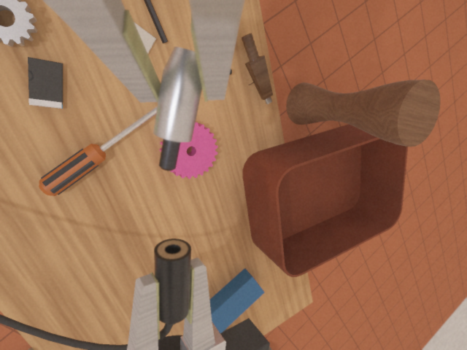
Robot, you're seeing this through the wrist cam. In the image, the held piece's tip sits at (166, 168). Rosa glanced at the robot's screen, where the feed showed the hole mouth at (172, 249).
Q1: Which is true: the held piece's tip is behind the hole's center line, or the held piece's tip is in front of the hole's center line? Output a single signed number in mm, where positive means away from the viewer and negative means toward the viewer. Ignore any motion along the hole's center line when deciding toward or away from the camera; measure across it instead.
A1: 4

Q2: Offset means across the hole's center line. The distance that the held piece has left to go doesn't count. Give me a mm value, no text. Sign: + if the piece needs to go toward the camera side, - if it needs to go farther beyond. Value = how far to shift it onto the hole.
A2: 4

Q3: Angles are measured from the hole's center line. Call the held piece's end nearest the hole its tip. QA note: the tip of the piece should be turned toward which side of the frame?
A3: Right

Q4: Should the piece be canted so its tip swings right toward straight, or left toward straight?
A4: Right

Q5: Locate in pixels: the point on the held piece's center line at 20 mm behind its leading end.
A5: (177, 108)

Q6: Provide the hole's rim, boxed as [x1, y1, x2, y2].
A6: [164, 244, 181, 254]

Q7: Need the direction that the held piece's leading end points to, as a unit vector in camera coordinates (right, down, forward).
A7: [-0.24, 0.92, 0.31]

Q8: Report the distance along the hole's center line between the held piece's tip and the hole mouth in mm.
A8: 30 mm

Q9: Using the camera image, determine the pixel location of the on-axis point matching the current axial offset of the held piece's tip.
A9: (173, 173)

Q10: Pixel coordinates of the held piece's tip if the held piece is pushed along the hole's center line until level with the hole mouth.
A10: (167, 243)
